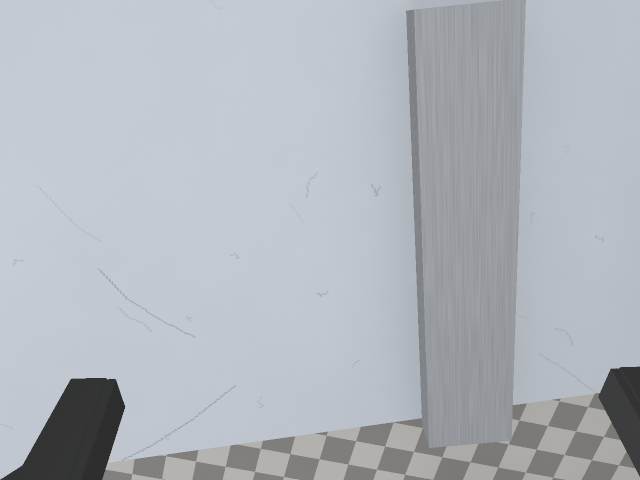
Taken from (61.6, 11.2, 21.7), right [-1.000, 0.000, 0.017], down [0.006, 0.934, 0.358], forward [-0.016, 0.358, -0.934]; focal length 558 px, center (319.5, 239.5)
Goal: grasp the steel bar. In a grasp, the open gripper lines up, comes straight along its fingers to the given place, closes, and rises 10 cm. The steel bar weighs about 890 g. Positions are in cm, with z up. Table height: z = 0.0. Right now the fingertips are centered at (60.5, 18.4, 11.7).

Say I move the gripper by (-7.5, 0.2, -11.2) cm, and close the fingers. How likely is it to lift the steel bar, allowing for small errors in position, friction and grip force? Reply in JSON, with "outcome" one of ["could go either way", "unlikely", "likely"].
{"outcome": "likely"}

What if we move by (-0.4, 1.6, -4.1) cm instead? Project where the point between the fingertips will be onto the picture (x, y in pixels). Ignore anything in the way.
(363, 348)

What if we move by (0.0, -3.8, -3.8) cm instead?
(354, 170)

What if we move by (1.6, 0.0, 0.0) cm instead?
(288, 387)
